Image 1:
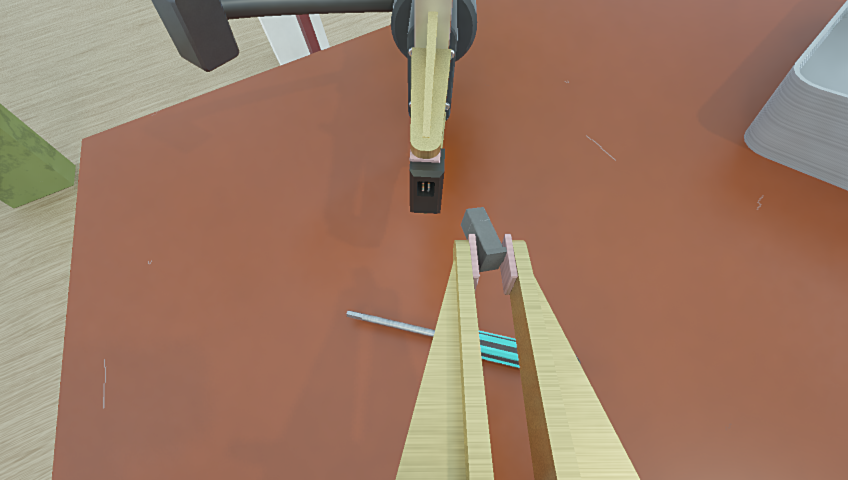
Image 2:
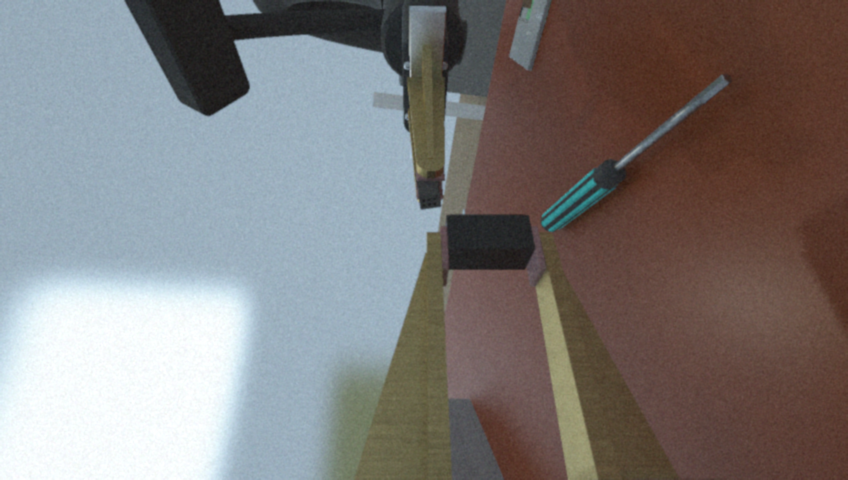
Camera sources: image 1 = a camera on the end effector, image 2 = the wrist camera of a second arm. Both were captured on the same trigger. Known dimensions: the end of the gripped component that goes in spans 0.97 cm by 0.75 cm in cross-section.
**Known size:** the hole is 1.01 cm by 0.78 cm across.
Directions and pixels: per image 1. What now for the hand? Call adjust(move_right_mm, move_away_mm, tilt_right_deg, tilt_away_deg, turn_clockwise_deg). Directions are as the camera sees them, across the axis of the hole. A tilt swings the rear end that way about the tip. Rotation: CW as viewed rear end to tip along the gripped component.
adjust(-19.2, 13.3, -18, 1, -8)
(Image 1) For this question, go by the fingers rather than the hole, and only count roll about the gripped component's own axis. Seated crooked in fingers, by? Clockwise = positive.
+8°
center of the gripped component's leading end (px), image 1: (471, 215)
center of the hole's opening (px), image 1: (425, 189)
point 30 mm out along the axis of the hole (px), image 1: (422, 245)
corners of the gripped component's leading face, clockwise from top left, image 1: (465, 208), (484, 206), (477, 222), (459, 225)
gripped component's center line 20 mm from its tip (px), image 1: (491, 258)
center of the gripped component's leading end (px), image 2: (430, 202)
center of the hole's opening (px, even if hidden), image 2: (471, 222)
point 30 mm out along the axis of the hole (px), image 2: (465, 164)
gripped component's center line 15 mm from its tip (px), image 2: (428, 185)
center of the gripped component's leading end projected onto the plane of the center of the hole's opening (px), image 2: (431, 248)
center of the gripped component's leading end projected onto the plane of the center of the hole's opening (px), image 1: (470, 168)
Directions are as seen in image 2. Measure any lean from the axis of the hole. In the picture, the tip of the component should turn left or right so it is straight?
left
